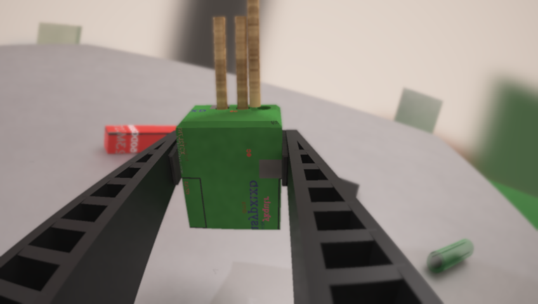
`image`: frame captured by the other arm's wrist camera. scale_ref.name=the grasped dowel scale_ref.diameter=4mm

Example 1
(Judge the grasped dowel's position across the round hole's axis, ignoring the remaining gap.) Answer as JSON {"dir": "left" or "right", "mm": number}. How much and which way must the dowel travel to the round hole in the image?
{"dir": "right", "mm": 3.0}
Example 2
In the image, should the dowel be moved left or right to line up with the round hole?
Right
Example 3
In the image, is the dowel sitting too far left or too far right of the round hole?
Left
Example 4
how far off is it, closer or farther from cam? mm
closer, 2.3 mm
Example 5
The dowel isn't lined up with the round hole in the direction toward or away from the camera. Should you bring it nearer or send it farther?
Farther
